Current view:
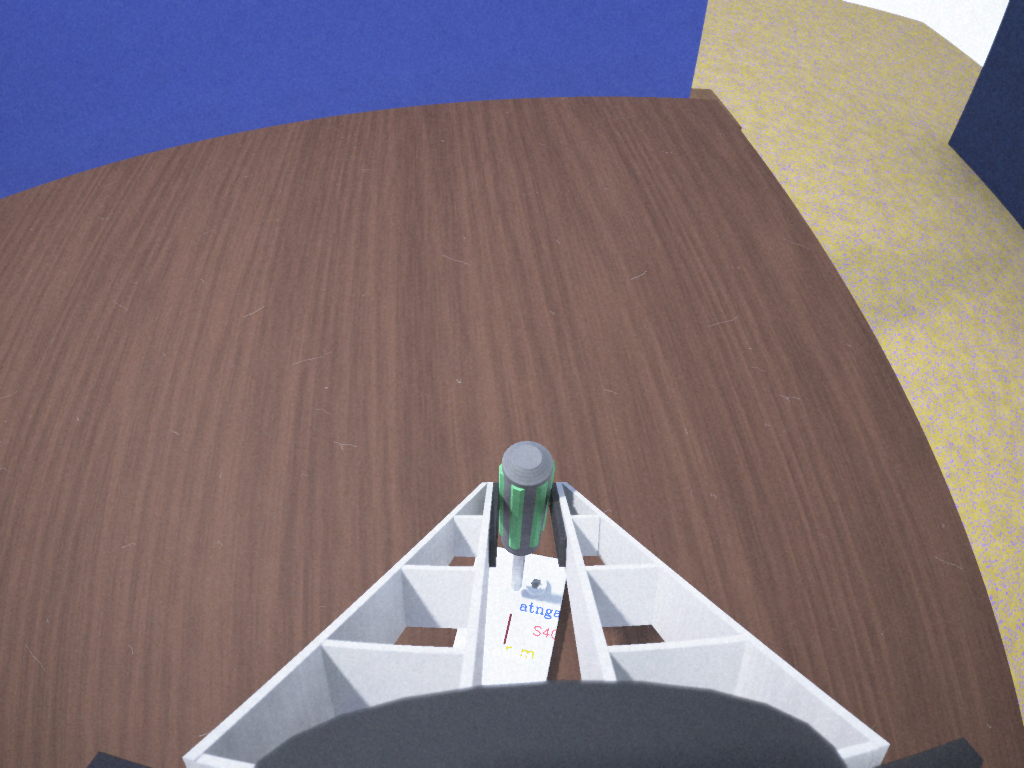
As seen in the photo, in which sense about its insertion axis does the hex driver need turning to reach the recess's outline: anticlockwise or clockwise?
clockwise
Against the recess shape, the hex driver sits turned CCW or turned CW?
CCW
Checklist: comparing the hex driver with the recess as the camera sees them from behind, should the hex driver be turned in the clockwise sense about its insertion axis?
Yes
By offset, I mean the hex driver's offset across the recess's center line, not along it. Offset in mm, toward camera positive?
3 mm
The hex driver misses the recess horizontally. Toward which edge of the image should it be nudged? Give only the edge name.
right
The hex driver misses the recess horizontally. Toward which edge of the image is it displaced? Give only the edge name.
left
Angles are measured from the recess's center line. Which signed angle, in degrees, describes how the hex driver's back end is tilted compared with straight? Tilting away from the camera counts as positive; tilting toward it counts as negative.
+2°
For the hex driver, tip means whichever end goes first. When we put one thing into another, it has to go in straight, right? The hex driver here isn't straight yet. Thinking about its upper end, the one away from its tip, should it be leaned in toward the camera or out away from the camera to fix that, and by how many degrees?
In toward the camera, 2 degrees.
